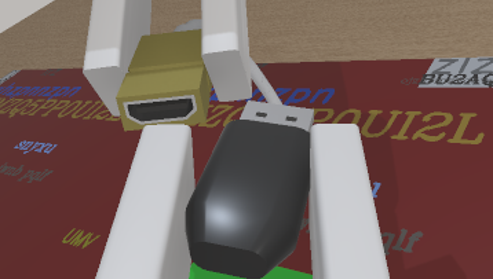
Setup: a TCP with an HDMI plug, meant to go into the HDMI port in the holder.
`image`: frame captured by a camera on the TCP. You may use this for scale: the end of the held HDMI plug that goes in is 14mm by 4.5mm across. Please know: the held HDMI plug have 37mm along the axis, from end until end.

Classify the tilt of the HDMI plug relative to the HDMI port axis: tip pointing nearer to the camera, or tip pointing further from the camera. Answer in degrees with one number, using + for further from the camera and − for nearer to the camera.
-4

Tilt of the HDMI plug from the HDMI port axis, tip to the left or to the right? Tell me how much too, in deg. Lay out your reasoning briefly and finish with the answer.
Tip at [281, 112]
30 mm back along its center line: [240, 225]
If it were straight, that would be at [282, 224]
The difference has a component of 41.1 px to the left
At about 6.11 px/mm, that's 41.1 / 6.11 = 6.7 mm
Its tail end leans asin(6.7 / 30) = 13° that way, so its tip points to the right
So: Right, 13 degrees

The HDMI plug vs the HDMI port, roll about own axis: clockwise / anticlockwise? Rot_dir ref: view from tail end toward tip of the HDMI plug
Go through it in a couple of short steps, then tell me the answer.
Across its tip, its midline runs from [248, 108] to [314, 117]
Matched to the HDMI port, that would run from [248, 111] to [313, 114]
So it's rolled about 7° clockwise
So: Clockwise

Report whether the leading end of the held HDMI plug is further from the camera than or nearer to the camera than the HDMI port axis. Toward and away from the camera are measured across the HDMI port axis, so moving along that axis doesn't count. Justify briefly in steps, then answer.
Tip at [281, 112], HDMI port at [161, 110]
Gap along the axis ≈ 4.9 mm
Pushed straight in, it lands at [280, 99]
Its miss has a component of 25.6 px nearer to the camera
Scale that way ≈ 3.88 px/mm
Offset = 25.6 / 3.88 = 6.6 mm
So: Nearer

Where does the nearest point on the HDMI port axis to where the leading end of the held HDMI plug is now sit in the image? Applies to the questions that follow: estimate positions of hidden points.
[157, 124]
